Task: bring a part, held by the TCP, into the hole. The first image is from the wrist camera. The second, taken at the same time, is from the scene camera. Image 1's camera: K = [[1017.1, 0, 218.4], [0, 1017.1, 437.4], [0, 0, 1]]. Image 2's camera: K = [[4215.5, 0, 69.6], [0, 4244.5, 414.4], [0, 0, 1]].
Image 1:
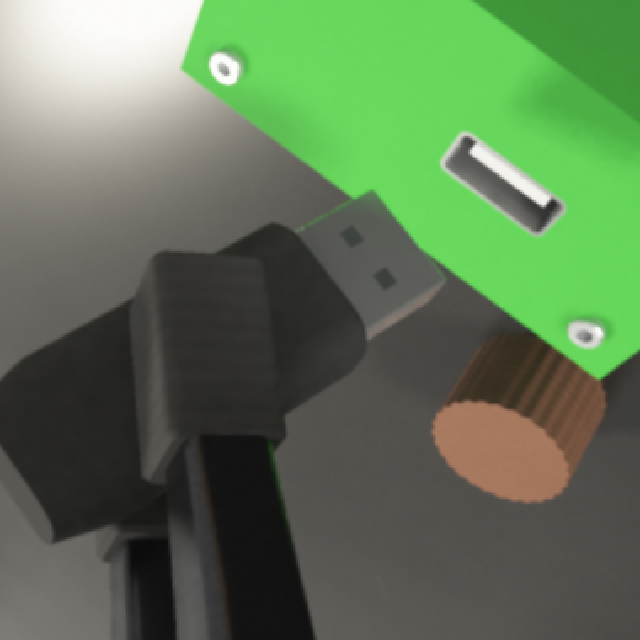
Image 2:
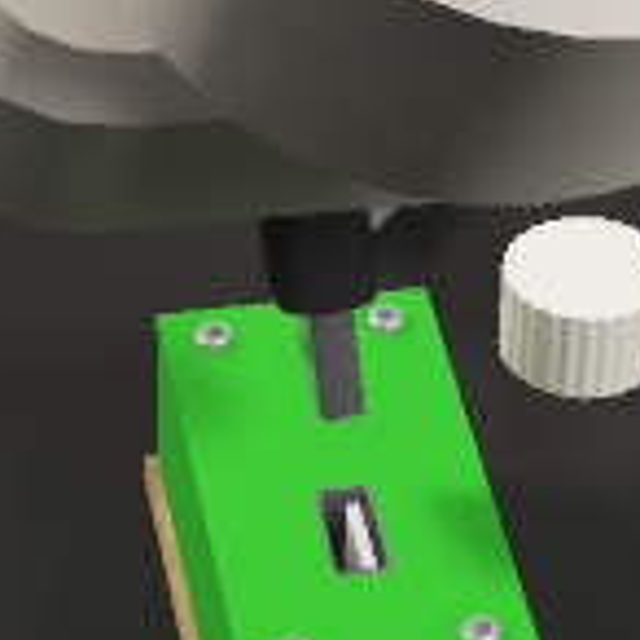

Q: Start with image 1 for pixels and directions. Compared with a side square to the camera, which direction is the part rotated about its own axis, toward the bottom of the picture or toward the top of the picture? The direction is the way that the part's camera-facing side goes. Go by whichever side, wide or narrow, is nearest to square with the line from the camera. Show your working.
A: Across its tip, its midline runs from (365, 199) to (438, 290)
Square to the camera, that would run from (371, 192) to (431, 296)
So it's rolled about 14° toward the top of the picture
So: Up

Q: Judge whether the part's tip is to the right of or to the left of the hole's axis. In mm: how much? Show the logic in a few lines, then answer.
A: Tip at (401, 244), hole at (502, 185)
Gap along the axis ≈ 13.7 mm
Pushed straight in, it lands at (460, 165)
Its miss has a component of 45.1 px to the left
Scale that way ≈ 9.45 px/mm
Offset = 45.1 / 9.45 = 4.8 mm
So: Left, 4.8 mm

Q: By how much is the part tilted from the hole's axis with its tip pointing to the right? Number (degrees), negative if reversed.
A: 19

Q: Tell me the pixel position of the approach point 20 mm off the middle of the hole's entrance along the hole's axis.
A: (417, 306)

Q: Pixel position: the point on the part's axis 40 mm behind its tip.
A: (67, 443)

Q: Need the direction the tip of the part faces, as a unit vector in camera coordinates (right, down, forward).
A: [0.78, -0.50, 0.37]

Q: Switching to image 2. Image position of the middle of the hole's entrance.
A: (352, 529)

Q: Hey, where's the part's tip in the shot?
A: (334, 398)

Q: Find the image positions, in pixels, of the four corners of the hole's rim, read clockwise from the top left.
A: (316, 492), (366, 487), (389, 568), (338, 573)

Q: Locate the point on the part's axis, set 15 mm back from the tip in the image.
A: (318, 260)

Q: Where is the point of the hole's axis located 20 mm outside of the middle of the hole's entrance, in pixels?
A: (356, 378)

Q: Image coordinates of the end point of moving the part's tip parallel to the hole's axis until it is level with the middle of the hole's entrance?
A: (332, 501)

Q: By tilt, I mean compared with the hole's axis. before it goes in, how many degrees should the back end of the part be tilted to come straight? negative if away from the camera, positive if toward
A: +18°

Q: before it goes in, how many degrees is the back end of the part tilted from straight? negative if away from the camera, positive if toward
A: -18°

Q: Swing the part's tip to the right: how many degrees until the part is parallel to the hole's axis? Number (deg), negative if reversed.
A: -7

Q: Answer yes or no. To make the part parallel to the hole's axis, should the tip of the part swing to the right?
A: No
